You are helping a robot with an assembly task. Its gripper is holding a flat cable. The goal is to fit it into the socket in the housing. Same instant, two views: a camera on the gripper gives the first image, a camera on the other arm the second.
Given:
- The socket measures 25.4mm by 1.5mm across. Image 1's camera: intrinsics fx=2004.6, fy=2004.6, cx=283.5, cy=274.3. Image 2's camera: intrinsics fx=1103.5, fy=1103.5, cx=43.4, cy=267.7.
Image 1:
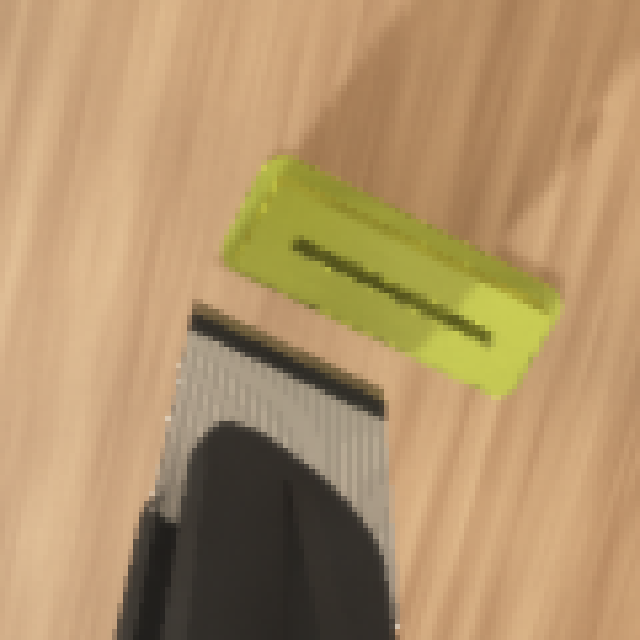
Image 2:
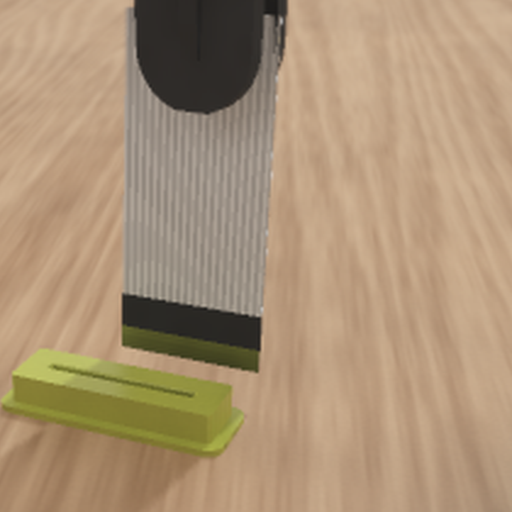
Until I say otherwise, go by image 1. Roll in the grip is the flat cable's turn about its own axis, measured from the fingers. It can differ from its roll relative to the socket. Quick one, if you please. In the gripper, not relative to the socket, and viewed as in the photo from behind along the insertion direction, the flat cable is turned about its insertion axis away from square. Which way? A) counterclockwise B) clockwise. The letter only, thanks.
A
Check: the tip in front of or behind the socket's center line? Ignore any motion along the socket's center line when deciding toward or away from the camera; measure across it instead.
behind
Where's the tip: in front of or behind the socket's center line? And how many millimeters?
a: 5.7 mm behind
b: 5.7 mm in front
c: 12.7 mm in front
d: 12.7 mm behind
a
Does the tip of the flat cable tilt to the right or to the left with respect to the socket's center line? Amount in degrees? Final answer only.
1 deg right
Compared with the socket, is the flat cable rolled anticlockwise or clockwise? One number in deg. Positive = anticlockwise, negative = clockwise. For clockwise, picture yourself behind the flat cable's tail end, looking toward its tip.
1
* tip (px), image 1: [289, 346]
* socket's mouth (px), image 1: [394, 292]
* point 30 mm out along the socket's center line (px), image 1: [407, 386]
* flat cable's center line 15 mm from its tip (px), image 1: [286, 393]
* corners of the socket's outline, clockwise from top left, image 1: [298, 238], [495, 334], [488, 345], [292, 249]
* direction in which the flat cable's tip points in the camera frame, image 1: [0.02, -0.30, 0.95]
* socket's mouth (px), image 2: [120, 379]
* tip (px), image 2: [188, 358]
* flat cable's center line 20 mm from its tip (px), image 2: [192, 248]
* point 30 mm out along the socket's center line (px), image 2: [119, 205]
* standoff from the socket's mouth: 0.3 mm
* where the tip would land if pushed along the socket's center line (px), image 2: [188, 360]
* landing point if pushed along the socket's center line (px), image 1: [289, 345]
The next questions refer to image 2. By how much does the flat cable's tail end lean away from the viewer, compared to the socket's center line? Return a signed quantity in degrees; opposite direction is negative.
0
